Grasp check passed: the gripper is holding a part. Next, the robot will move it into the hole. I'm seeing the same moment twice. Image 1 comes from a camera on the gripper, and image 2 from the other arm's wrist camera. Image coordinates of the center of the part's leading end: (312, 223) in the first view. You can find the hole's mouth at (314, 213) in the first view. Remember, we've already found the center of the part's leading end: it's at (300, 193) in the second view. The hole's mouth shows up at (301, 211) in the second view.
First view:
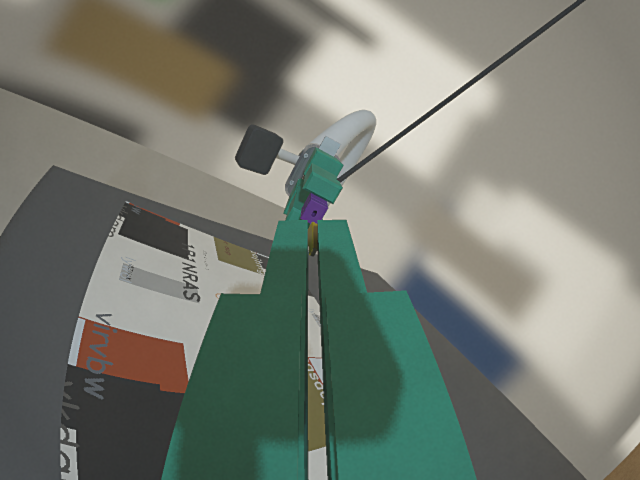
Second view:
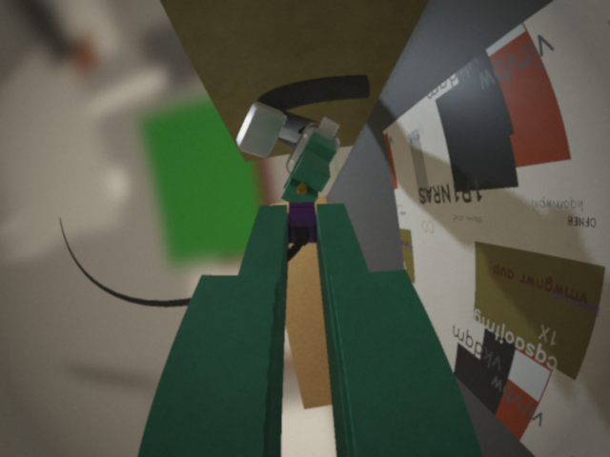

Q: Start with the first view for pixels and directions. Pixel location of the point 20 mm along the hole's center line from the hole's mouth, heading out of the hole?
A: (314, 225)

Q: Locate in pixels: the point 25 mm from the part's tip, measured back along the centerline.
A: (313, 251)

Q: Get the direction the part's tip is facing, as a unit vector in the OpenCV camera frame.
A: [-0.04, -0.53, 0.85]

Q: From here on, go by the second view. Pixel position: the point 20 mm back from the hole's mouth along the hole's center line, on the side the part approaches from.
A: (301, 197)

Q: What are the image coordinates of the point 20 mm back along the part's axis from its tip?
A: (303, 184)

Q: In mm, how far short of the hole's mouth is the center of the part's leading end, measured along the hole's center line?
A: 22.4 mm

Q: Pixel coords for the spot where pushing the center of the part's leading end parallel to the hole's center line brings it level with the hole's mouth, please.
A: (300, 208)

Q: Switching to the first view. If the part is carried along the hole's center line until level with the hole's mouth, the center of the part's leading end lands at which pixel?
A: (312, 211)

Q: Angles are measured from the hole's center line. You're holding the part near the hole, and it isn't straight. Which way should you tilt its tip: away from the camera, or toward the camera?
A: away

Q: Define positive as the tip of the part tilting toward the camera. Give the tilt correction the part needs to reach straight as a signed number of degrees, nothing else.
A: -9

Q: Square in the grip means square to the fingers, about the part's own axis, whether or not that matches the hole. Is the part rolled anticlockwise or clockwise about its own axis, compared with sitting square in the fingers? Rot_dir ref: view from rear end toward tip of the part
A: Clockwise

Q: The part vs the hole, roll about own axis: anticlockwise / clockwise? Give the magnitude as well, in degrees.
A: Hard to tell from this view: somewhere between 26 degrees clockwise and 11 degrees anticlockwise. I'd look again from closer, or from another side.

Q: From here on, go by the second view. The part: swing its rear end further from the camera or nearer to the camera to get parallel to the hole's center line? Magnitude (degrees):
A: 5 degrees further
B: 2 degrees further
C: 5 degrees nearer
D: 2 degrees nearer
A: C

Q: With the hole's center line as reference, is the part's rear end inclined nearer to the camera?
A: No

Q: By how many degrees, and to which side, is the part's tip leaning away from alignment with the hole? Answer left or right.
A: 7 degrees, left

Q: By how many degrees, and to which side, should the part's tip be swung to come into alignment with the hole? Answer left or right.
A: 7 degrees, right
